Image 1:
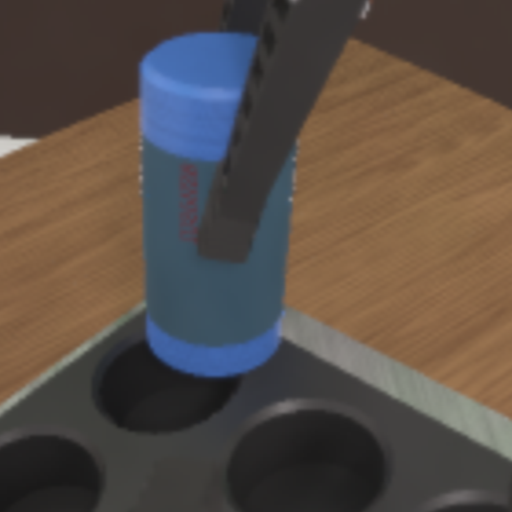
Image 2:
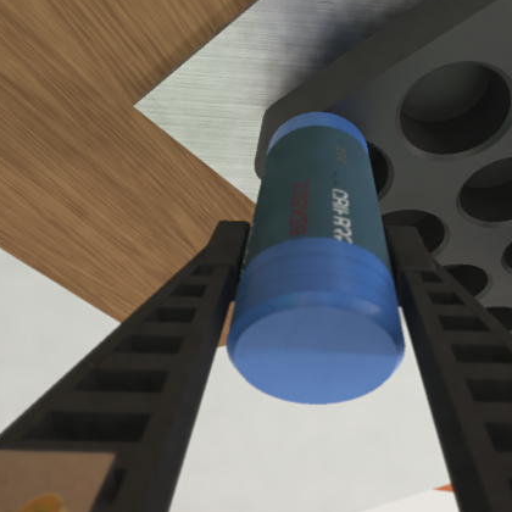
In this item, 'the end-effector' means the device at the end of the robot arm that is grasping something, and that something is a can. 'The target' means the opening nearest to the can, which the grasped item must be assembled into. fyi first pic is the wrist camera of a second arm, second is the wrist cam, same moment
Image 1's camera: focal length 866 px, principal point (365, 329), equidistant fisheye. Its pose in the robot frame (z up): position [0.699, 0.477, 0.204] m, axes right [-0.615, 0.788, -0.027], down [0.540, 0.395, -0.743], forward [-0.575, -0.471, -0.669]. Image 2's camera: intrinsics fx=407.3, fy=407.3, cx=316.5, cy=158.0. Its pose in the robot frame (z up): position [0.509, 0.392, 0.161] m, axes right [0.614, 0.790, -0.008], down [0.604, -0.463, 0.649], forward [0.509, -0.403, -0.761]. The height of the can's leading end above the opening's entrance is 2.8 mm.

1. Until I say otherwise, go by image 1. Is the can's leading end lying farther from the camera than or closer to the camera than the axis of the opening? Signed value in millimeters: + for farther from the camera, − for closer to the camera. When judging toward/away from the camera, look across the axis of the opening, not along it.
9
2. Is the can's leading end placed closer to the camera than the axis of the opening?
No
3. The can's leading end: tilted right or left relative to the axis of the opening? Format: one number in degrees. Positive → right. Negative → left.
-9
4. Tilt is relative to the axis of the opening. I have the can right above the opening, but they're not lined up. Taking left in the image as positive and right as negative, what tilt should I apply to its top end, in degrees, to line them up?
9°
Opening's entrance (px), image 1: (166, 375)
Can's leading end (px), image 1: (213, 335)
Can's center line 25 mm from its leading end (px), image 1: (215, 263)
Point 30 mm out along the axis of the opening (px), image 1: (145, 290)
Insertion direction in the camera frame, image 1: [0.03, 0.74, 0.67]
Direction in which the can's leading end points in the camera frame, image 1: [-0.13, 0.76, 0.63]
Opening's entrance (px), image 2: (340, 178)
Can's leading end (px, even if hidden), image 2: (318, 155)
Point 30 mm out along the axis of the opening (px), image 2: (343, 236)
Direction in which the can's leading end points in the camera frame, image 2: [0.01, -0.52, 0.85]
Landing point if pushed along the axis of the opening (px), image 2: (318, 150)
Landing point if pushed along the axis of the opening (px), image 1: (215, 342)
